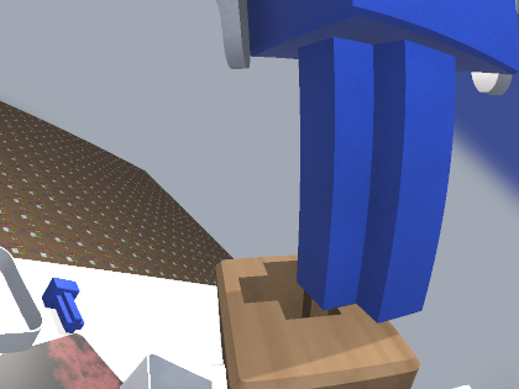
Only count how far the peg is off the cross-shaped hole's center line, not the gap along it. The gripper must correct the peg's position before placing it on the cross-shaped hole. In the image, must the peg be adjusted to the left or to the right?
To the left
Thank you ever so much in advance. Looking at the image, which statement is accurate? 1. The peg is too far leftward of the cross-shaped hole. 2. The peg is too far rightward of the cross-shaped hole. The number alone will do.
2
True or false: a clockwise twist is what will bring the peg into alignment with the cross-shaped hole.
True
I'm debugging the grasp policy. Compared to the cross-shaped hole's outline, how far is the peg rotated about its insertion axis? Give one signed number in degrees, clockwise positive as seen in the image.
-11°
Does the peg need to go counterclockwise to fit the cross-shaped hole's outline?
No
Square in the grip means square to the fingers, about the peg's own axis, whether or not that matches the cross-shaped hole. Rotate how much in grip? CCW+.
-26°
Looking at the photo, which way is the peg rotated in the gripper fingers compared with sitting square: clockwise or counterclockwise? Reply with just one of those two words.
counterclockwise
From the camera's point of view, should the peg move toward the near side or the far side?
Toward the far side.
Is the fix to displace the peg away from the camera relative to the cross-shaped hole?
Yes
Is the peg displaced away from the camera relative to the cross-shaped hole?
No
